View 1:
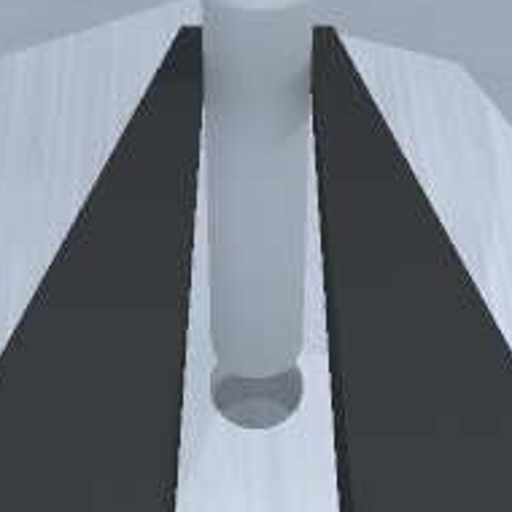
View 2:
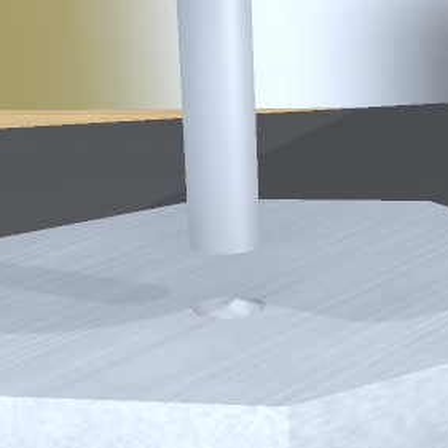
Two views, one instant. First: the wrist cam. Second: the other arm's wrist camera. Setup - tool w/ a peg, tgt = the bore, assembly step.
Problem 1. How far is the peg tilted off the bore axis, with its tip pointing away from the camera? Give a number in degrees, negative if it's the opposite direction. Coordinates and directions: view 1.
-3
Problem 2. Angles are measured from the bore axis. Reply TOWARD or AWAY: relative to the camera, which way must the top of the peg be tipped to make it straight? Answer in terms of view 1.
TOWARD
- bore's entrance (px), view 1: (256, 385)
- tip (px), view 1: (257, 337)
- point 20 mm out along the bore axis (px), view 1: (256, 292)
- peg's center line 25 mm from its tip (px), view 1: (257, 201)
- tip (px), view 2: (224, 246)
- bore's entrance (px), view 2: (229, 307)
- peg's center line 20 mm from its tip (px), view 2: (219, 123)
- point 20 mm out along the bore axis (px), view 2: (219, 189)
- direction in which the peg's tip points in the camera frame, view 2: [0.01, 0.93, 0.36]
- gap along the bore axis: 10.6 mm
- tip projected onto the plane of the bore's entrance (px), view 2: (229, 307)
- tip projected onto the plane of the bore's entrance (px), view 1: (257, 385)
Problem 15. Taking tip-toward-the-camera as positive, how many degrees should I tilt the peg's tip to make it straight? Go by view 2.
-2 degrees
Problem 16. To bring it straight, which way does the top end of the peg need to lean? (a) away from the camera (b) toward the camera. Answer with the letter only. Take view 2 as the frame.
b
